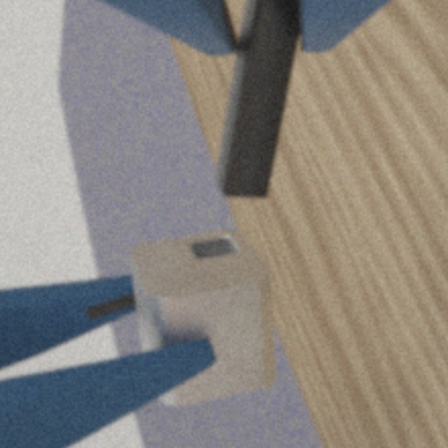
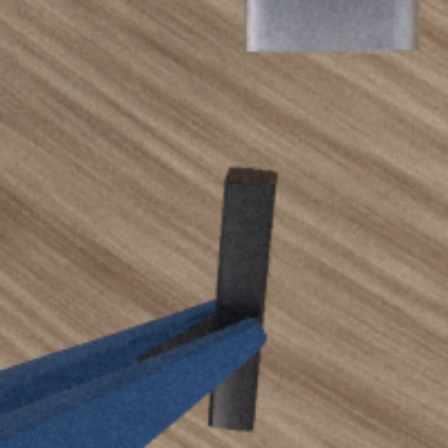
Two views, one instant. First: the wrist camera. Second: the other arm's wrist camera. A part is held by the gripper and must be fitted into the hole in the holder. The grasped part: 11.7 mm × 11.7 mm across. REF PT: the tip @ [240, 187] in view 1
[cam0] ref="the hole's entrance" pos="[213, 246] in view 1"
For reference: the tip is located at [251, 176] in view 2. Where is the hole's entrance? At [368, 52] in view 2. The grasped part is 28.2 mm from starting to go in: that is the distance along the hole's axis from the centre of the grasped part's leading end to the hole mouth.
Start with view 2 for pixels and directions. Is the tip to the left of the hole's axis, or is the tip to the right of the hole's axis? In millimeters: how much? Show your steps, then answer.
Tip at [251, 176], hole at [368, 52]
Gap along the axis ≈ 28.2 mm
Pushed straight in, it lands at [250, 53]
Its miss has a component of 119.1 px to the left
Scale that way ≈ 4.41 px/mm
Offset = 119.1 / 4.41 = 27.0 mm
Answer: left, 27.0 mm
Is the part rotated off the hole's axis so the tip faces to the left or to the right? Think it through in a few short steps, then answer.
Tip at [251, 176]
50 mm back along its center line: [236, 361]
If it were straight, that would be at [258, 379]
The difference has a component of 24.5 px to the left
At about 4.09 px/mm, that's 24.5 / 4.09 = 6.0 mm
Its back end leans asin(6.0 / 50) = 7° that way, so its tip points to the right
Answer: right
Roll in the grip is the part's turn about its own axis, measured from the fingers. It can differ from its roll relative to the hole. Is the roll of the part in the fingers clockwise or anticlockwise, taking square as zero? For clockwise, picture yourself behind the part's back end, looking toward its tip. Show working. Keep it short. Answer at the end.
Across its tip, its midline runs from [226, 173] to [277, 179]
Square in the fingers, that would run from [226, 175] to [276, 176]
So it's rolled about 17° anticlockwise
Answer: anticlockwise
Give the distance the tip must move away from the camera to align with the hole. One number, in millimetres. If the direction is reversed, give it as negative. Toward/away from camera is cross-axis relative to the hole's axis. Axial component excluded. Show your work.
View 2: tip at [251, 176], hole at [368, 52]
View 1: tip at [240, 187], hole at [213, 246]
Let g be the gap along the axis, d the offset away from view 2's camera, and s the offset to the right in view 2
s ≈ -27.0 mm
In view 2 it looks 28.2 mm out along the axis: 1.0 g + 0.02 d = 28.2
In view 1 it looks 7.9 mm across the axis (right is positive): 0.99 d - 0.16 s = 7.9
Solving: g = 28.1 mm, d = 3.6 mm
Answer: -3.6
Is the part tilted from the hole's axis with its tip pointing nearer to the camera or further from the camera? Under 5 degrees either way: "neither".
nearer
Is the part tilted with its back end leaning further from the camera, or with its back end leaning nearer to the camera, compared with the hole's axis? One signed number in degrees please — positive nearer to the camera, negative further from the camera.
-11
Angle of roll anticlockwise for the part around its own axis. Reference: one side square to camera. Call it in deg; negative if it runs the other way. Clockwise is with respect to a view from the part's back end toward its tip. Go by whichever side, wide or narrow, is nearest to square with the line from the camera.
3
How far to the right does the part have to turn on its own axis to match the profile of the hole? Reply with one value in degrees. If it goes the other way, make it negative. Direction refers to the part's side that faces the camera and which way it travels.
-3
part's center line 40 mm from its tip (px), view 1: [269, 33]
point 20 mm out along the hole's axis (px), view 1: [208, 183]
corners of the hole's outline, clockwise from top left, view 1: [187, 241], [227, 235], [239, 251], [197, 259]
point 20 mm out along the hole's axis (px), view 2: [370, 140]
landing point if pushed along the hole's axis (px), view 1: [246, 286]
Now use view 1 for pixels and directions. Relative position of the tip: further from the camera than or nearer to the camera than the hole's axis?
nearer
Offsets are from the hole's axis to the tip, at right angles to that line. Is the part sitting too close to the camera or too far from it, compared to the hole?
Too close
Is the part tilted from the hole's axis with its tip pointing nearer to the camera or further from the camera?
further
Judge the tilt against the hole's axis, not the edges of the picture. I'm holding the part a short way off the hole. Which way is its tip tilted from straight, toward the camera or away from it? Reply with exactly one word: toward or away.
away
